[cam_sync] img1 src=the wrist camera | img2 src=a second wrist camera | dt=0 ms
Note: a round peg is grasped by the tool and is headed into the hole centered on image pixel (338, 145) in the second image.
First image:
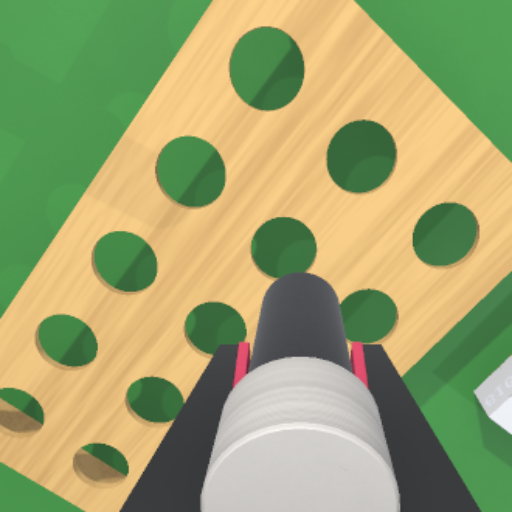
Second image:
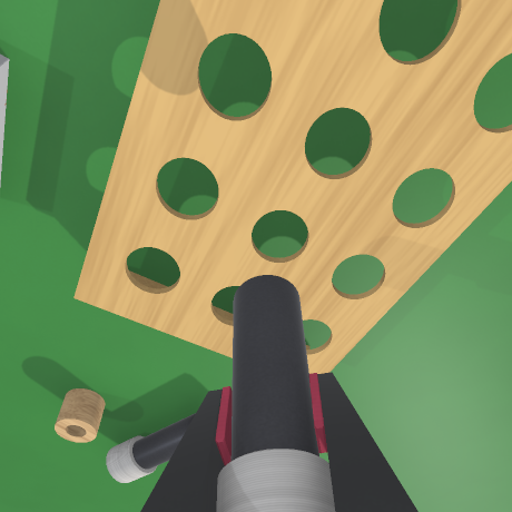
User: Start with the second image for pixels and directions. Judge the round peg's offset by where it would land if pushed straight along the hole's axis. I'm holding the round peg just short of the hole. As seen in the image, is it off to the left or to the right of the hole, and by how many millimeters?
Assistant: To the left, 25.4 mm
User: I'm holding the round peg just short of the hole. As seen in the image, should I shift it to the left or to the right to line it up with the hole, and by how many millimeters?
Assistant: To the right, 25.4 mm
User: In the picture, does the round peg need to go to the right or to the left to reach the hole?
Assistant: It needs to go to the right.
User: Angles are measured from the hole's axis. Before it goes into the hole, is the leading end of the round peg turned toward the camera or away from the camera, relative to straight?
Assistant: toward
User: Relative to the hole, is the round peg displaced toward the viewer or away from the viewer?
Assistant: Away from the viewer
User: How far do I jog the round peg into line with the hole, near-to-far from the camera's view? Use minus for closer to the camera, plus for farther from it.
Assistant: -21.6 mm
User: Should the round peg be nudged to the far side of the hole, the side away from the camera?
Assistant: No
